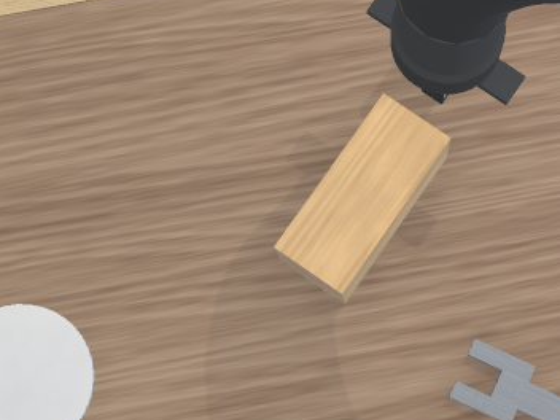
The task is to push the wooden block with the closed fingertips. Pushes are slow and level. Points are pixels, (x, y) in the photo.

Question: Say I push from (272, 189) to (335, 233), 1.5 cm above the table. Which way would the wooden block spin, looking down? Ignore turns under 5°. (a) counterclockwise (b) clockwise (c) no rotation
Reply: a
